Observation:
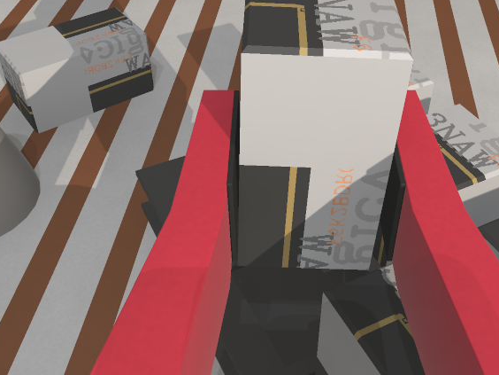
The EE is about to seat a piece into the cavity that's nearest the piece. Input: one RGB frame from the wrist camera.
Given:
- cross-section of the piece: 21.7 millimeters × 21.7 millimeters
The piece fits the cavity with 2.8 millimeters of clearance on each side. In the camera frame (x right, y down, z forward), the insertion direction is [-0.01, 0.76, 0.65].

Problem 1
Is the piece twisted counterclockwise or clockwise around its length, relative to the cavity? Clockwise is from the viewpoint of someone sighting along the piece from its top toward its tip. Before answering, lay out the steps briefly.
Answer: Across its tip, its midline runs from (244, 222) to (357, 226)
Matched to the cavity, that would run from (249, 241) to (348, 208)
So it's rolled about 27° clockwise
Answer: Clockwise
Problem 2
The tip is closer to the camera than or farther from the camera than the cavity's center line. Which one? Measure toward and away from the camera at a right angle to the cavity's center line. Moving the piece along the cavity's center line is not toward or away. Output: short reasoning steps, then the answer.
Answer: Tip at (300, 224), cavity at (312, 290)
Gap along the axis ≈ 26.8 mm
Pushed straight in, it lands at (296, 314)
Its miss has a component of 25.2 px closer to the camera
Scale that way ≈ 3.91 px/mm
Offset = 25.2 / 3.91 = 6.4 mm
Answer: Closer
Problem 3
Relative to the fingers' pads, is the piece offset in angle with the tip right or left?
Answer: Left
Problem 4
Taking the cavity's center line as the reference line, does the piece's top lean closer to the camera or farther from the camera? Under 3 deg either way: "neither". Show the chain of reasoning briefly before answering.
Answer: Tip at (300, 224)
30 mm back along its center line: (315, 81)
If it were straight, that would be at (308, 83)
The difference has a component of 2.6 px farther from the camera
At about 3.77 px/mm, that's 2.6 / 3.77 = 0.7 mm
Its top leans asin(0.7 / 30) = 1° that way, so its tip points closer to the camera
Answer: neither
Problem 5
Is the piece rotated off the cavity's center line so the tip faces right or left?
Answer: Left
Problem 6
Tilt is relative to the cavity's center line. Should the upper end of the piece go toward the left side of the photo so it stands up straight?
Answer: Yes
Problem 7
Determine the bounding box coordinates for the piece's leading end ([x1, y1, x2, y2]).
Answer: [242, 184, 363, 269]
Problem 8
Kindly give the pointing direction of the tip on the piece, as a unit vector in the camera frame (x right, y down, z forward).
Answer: [-0.05, 0.77, 0.64]
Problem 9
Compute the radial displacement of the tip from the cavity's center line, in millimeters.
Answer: 7.1
